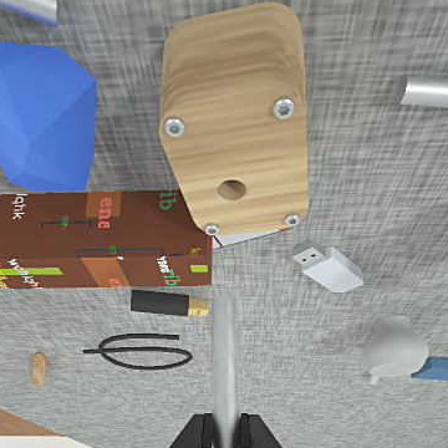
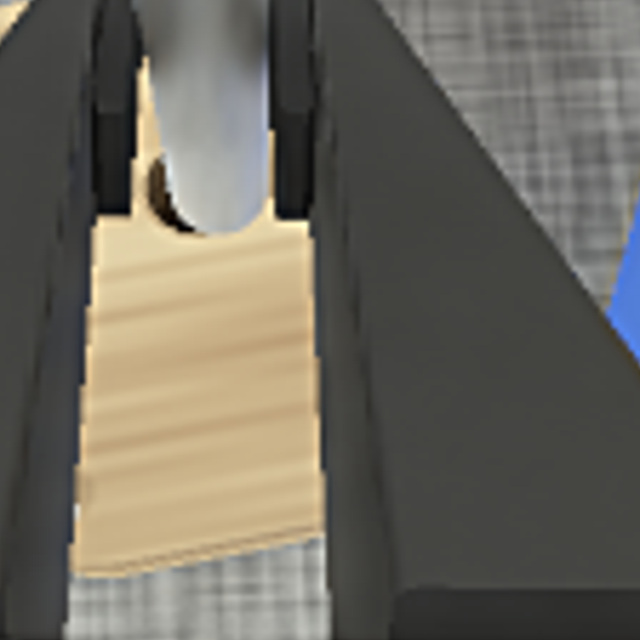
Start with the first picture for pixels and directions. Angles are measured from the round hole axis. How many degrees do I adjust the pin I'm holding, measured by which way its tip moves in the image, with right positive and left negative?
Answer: 2°
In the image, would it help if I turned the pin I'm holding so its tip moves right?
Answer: Yes
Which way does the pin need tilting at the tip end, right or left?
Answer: Right
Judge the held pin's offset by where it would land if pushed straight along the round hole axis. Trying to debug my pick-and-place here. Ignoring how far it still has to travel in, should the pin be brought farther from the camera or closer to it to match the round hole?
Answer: Farther
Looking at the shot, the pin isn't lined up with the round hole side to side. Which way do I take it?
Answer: Right
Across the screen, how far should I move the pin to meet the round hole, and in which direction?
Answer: 2.1 mm to the right
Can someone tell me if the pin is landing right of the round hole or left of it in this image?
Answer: It's landing left of it.
